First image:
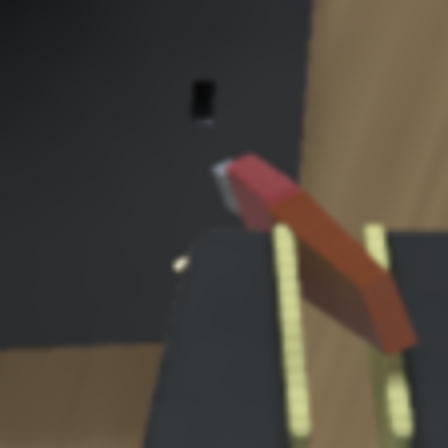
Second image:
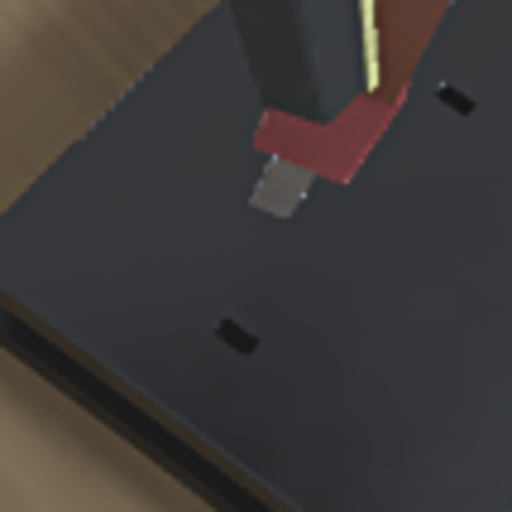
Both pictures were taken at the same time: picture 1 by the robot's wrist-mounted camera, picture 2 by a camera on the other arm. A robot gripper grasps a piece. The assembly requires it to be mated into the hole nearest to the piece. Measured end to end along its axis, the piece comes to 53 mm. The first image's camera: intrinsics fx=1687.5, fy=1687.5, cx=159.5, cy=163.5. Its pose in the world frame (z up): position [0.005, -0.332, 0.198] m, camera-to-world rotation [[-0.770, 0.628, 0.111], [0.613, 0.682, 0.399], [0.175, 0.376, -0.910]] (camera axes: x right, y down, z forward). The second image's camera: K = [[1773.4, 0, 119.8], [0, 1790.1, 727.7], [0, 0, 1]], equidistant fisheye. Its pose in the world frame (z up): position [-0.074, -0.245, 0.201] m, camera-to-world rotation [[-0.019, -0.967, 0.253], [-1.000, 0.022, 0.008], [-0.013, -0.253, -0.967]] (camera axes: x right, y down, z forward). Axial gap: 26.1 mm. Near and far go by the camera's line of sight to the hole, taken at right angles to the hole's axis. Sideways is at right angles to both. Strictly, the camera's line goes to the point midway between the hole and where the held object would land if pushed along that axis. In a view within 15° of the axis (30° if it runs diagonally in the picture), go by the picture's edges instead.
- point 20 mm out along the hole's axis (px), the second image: (245, 247)
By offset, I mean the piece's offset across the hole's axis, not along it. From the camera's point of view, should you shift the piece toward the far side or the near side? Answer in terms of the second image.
The near side
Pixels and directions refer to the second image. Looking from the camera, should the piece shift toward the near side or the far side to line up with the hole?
Near side
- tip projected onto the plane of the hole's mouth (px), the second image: (256, 323)
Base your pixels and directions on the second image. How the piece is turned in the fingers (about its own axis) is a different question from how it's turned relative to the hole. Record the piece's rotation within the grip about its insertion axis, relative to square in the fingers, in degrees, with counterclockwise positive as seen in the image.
+22°
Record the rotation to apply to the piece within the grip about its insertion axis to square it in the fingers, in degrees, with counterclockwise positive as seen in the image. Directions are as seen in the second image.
-22°
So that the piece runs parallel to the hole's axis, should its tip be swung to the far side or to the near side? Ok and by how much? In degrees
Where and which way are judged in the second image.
near side, 6°
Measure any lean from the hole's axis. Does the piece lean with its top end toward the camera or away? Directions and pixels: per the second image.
toward
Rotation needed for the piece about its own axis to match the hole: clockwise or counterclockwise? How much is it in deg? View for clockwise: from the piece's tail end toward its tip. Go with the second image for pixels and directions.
clockwise, 22°
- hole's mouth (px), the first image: (203, 100)
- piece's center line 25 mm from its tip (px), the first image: (290, 234)
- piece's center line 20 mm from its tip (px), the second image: (325, 117)
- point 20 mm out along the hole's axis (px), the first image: (242, 167)
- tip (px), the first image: (229, 183)
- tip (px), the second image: (271, 203)
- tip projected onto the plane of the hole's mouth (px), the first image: (180, 95)
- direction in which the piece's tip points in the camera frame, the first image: [-0.17, -0.16, 0.97]
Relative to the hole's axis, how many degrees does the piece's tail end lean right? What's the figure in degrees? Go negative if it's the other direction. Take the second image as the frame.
11
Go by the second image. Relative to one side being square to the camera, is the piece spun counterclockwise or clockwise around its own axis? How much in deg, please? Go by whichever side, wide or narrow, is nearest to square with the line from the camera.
Unclear from this view: probably between 16° clockwise and 17° counterclockwise. A closer look or another angle would help.
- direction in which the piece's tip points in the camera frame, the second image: [-0.17, 0.12, 0.98]
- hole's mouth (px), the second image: (236, 336)
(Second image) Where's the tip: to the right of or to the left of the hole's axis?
right
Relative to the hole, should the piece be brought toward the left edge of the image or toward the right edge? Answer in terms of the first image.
It should be brought toward the right edge.
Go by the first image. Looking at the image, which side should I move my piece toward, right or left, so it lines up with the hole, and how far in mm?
Right, 2.0 mm
